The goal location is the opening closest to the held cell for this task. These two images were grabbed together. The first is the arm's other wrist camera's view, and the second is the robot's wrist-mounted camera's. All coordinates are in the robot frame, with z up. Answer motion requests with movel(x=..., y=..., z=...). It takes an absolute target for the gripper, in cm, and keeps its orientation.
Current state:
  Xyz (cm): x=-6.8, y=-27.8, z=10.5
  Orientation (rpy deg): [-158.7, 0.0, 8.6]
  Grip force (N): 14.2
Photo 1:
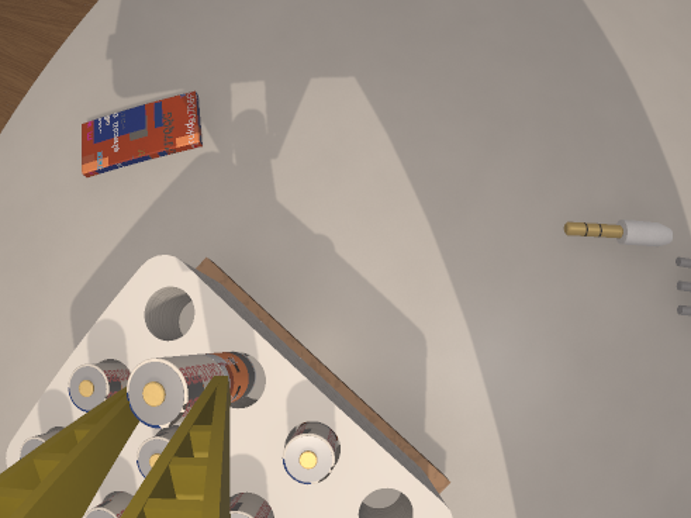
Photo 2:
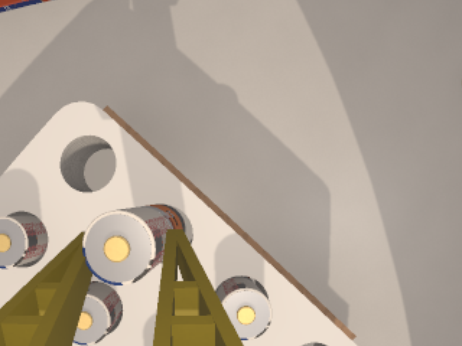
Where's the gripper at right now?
x=-6.8, y=-27.8, z=10.5
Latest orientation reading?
[-158.7, 0.0, 8.6]
